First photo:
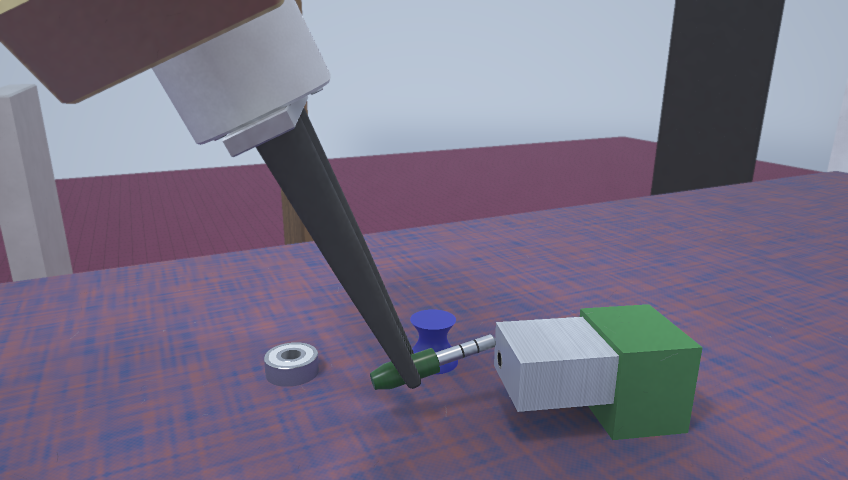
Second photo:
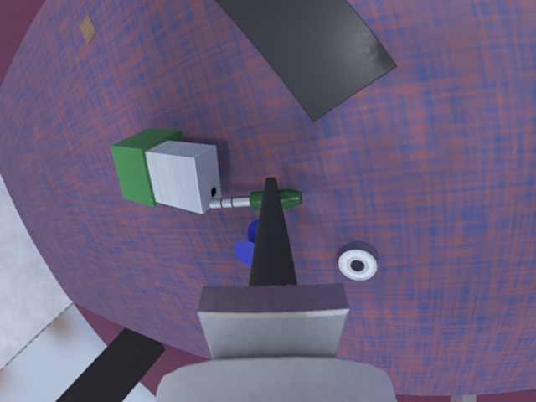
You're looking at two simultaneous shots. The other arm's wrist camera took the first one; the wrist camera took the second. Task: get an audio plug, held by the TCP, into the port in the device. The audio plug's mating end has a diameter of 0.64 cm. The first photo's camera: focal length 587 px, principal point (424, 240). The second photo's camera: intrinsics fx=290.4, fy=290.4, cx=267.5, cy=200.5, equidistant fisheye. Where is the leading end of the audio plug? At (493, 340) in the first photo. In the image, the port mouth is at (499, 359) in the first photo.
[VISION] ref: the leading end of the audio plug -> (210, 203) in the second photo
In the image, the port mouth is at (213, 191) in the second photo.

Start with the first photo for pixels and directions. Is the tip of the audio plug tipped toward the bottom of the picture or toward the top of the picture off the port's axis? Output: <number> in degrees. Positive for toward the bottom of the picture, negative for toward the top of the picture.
-14

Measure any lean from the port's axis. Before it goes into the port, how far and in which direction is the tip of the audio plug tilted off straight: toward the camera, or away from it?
5° away from the camera

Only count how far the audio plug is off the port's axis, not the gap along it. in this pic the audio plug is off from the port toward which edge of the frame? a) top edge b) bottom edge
a
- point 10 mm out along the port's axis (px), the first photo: (478, 360)
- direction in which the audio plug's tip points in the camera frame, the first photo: [0.93, -0.26, 0.27]
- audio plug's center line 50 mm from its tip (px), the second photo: (284, 198)
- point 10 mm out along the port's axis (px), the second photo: (226, 194)
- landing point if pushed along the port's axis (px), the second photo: (208, 203)
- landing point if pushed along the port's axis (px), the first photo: (497, 340)

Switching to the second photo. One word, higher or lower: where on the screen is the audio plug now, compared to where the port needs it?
lower

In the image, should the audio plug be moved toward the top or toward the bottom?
Top
